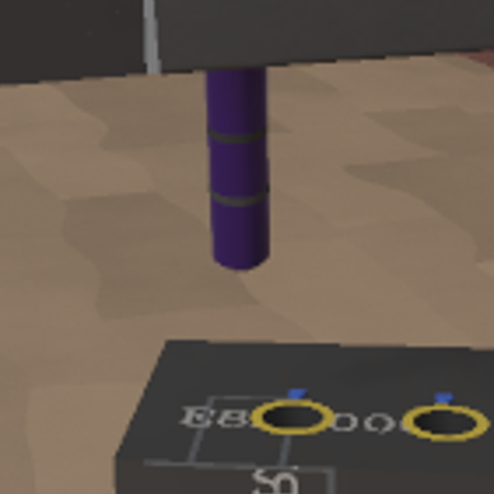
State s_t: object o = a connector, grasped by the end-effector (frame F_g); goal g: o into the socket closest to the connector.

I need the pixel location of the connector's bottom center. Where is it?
(241, 259)
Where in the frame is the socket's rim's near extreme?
(293, 430)
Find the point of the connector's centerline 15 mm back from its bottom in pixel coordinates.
(238, 140)
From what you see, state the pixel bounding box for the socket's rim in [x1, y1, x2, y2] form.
[261, 404, 324, 430]
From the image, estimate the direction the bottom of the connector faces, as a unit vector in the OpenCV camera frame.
[0.06, 0.83, 0.56]
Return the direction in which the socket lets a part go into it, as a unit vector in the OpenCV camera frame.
[0.04, 0.96, 0.29]
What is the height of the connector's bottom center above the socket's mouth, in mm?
19.0
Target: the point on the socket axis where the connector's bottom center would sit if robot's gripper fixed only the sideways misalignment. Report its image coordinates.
(291, 257)
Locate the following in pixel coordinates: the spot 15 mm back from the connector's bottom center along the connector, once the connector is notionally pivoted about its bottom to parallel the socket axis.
(238, 125)
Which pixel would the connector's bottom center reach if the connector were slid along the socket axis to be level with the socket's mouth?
(244, 419)
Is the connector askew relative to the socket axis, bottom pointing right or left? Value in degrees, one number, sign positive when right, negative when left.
0
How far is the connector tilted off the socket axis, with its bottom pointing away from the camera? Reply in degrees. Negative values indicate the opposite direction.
17
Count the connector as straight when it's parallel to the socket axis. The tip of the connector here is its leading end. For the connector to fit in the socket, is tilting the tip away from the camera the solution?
No
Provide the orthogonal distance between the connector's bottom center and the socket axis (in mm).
5.5
